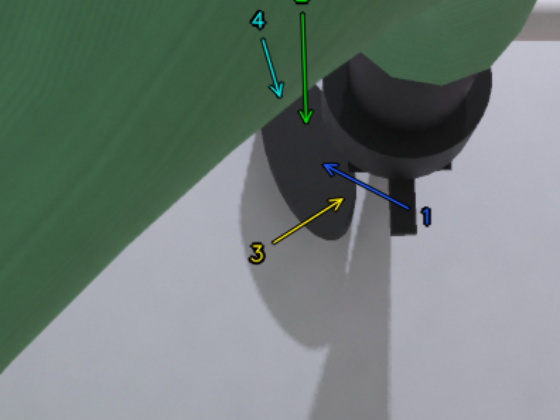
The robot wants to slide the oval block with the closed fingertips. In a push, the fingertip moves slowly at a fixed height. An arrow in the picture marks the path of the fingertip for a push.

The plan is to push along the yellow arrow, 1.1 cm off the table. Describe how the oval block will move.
It slides, and turns counterclockwise by about 35° (seen from above).
